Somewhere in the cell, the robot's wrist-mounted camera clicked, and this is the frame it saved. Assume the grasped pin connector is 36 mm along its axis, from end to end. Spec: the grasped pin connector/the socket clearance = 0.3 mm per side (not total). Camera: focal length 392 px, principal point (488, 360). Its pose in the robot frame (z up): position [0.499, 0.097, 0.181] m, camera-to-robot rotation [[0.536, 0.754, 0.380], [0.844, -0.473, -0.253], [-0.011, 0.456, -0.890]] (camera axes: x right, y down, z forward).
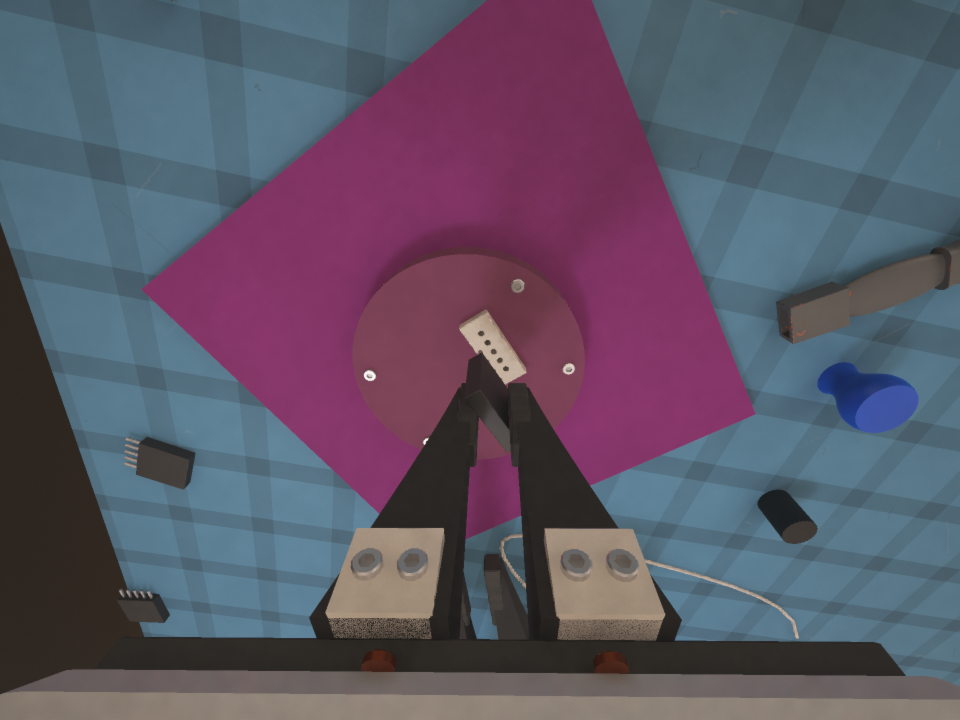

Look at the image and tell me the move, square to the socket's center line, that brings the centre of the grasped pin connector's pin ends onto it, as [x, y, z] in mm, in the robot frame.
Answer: [-1.9, 1.2, 0.0]
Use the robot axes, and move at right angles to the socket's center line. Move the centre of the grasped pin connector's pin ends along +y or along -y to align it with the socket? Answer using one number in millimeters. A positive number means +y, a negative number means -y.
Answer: 1.2
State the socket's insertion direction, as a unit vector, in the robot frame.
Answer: [0.00, 0.00, -1.00]
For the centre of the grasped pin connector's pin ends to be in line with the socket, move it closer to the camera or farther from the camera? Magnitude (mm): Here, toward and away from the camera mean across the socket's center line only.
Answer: closer, 2.2 mm
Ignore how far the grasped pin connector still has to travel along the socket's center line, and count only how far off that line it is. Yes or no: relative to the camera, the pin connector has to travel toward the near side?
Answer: Yes
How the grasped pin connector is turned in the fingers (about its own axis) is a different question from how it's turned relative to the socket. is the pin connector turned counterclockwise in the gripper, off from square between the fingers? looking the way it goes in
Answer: yes
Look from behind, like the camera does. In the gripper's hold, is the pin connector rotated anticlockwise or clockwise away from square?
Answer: It's rotated anticlockwise by 32 degrees.
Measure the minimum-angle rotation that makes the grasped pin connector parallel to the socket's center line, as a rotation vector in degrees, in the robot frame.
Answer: [0, 0, 0]
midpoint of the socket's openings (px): (493, 351)
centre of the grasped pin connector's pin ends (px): (493, 370)
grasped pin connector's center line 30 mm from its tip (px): (493, 412)
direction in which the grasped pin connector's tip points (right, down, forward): [0.01, -0.46, 0.89]
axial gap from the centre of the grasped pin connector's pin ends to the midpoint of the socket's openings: 13.4 mm
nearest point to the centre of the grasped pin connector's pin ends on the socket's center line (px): (493, 366)
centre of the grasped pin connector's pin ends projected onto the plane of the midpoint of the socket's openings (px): (493, 356)
